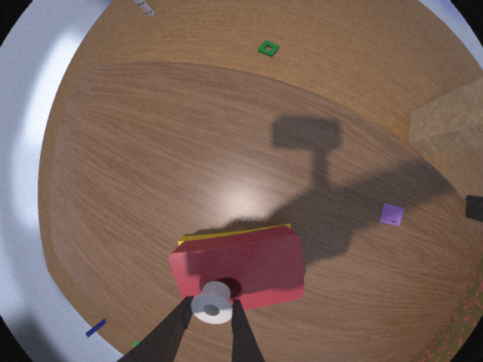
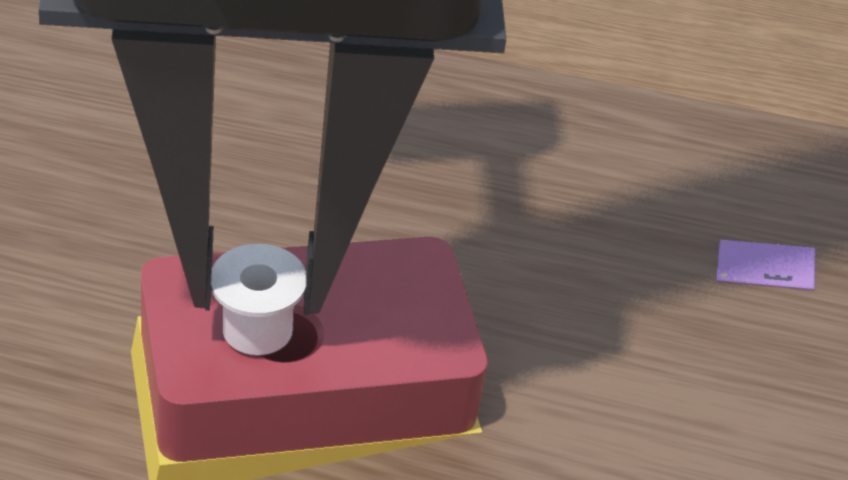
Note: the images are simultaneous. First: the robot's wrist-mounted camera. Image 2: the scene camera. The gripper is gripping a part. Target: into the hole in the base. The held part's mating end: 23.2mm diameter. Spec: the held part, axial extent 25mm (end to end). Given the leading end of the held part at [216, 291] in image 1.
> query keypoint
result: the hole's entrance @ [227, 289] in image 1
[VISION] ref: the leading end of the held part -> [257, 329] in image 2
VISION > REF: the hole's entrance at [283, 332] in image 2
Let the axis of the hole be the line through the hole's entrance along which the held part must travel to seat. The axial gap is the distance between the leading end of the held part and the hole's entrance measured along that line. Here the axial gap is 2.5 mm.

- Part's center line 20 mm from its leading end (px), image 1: [212, 306]
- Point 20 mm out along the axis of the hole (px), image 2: [286, 291]
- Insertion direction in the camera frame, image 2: [-0.11, 0.71, 0.70]
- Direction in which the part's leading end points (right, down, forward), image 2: [-0.08, 0.71, 0.70]
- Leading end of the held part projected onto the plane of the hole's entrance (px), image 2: [257, 334]
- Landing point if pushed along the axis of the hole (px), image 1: [217, 290]
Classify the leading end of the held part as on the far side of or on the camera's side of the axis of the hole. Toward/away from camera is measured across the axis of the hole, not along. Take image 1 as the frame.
Far side
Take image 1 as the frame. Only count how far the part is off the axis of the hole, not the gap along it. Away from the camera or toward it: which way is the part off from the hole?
away
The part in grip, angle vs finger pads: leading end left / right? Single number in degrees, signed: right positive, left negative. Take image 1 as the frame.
1.8
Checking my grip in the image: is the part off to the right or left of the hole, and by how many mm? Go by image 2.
Left, 8.7 mm
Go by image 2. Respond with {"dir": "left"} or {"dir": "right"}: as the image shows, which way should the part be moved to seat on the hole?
{"dir": "right"}
